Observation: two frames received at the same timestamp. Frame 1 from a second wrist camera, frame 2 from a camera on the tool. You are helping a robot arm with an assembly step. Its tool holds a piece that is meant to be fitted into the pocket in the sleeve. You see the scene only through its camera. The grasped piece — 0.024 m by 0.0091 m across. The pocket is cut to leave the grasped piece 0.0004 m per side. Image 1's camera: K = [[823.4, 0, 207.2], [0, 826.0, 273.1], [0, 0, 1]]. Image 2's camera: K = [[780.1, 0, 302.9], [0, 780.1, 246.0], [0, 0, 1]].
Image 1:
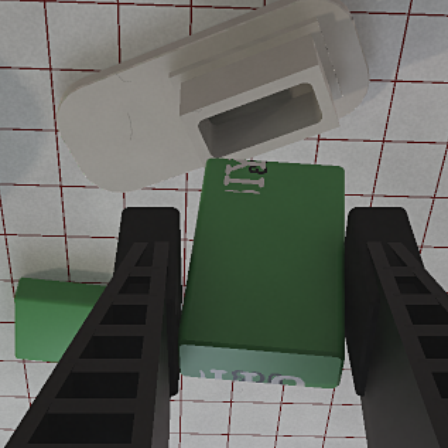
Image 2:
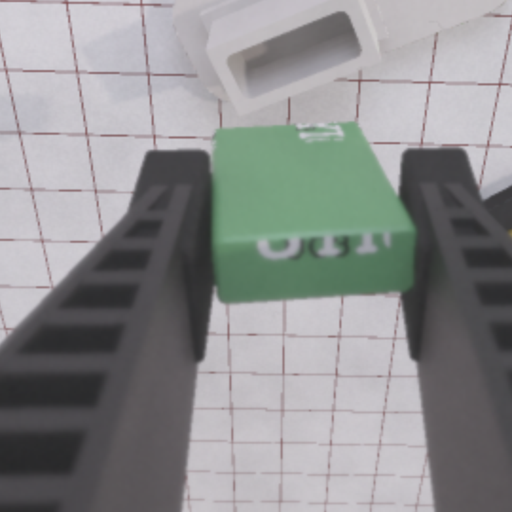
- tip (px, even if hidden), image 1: [274, 179]
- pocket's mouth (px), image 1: [260, 121]
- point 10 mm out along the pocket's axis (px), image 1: [262, 146]
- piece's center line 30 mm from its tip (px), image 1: [263, 313]
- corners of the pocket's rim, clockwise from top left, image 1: [195, 122], [310, 80], [324, 120], [213, 160]
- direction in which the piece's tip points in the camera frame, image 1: [0.11, -0.75, 0.65]
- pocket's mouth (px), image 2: [293, 56]
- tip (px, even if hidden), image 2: [287, 150]
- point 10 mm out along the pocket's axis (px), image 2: [293, 79]
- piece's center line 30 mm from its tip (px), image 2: [307, 230]
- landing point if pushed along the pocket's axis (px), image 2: [289, 76]
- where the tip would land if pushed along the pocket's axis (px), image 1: [265, 103]
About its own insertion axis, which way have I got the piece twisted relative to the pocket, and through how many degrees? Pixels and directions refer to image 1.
Clockwise, through 22 degrees.
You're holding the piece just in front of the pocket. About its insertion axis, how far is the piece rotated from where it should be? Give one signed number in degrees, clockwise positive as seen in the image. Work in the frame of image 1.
+22°
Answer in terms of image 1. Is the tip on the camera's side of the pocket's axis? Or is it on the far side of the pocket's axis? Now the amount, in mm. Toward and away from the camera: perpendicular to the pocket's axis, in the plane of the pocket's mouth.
camera's side, 4.0 mm
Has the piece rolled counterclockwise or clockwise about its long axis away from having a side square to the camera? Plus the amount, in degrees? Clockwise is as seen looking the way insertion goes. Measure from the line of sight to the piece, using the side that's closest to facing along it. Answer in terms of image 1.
0°
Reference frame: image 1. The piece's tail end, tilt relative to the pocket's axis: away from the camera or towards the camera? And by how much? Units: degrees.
away, 9°
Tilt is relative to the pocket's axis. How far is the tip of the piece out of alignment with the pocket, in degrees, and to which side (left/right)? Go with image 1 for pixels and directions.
8 degrees, right
